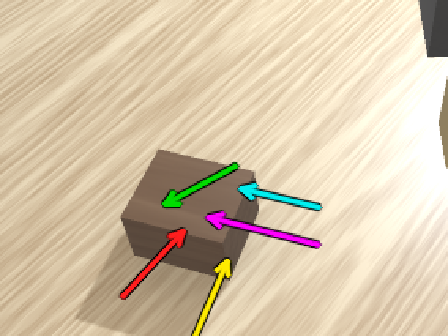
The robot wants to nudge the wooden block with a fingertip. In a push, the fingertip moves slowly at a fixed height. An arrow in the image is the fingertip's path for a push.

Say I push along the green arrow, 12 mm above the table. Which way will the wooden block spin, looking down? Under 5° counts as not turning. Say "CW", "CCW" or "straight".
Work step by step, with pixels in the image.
The push goes from (235, 166) to (165, 204).
In the image, it goes mostly left.
The center of mass is at (193, 213). Projected to the push's height, it's at (194, 218).
The push's line passes above the center of mass.
Pushing left, above the center of mass, turns it counterclockwise.
Answer: CCW
